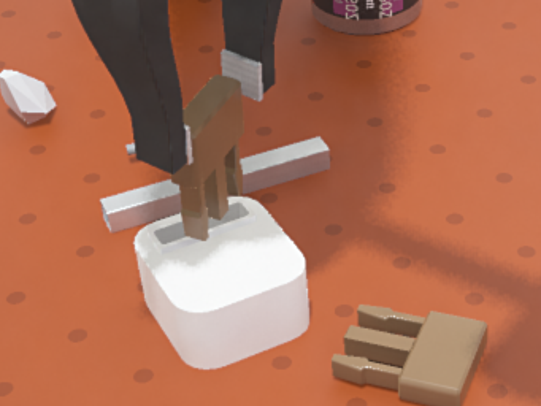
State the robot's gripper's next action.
Roll the held clip 39° clockwise, as seen from its top. Move the held clip 4.7 mm to the left and 3.7 mm further from the camera. Then push it straight in.
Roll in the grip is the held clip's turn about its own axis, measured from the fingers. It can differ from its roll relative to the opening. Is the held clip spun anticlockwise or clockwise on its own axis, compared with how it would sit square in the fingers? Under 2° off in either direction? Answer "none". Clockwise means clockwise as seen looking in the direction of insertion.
Anticlockwise
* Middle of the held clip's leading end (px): (214, 213)
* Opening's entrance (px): (201, 222)
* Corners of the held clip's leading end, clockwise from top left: (223, 186), (243, 192), (205, 241), (184, 235)
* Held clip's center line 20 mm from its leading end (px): (209, 166)
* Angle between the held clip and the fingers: 3°
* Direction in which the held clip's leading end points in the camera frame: [-0.01, 0.73, 0.69]
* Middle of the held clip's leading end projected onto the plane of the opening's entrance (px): (216, 227)
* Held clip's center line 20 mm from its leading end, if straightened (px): (207, 165)
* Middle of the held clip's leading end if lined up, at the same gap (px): (199, 208)
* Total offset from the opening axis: 6.0 mm
